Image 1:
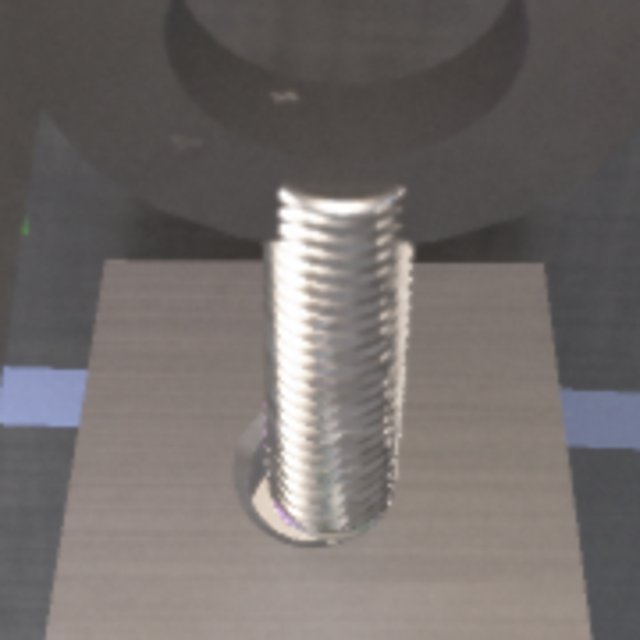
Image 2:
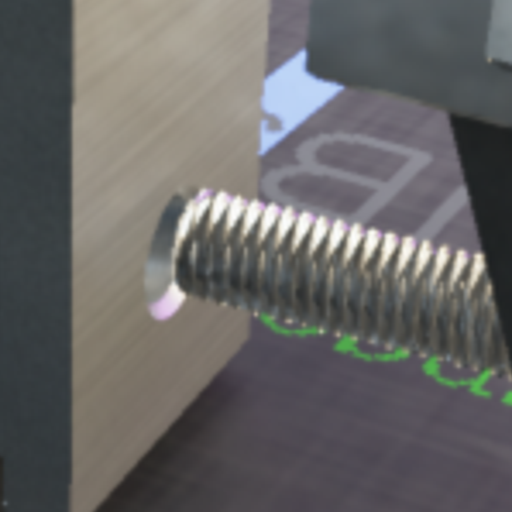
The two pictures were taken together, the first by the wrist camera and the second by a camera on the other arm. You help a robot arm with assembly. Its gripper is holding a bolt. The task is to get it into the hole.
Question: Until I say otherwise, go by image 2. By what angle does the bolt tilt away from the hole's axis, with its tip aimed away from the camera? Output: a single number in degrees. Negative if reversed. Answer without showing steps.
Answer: 1

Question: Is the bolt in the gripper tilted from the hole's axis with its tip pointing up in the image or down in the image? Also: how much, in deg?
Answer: down, 1°

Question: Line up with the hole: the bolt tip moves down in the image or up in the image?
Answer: down

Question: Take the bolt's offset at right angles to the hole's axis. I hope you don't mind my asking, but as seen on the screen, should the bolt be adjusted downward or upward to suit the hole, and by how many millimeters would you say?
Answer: Downward, 1.1 mm

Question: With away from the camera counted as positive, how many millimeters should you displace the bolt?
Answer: 1.9 mm
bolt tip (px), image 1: [331, 479]
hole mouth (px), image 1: [313, 467]
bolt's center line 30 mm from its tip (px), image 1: [341, 150]
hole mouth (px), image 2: [175, 252]
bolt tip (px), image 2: [193, 241]
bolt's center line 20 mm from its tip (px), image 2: [456, 307]
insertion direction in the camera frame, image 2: [-0.91, -0.27, 0.31]
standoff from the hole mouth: 1.9 mm
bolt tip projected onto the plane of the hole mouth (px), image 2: [169, 235]
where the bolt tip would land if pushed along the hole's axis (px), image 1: [330, 497]

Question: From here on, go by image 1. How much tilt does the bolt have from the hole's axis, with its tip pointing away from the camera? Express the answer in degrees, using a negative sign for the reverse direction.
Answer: 1
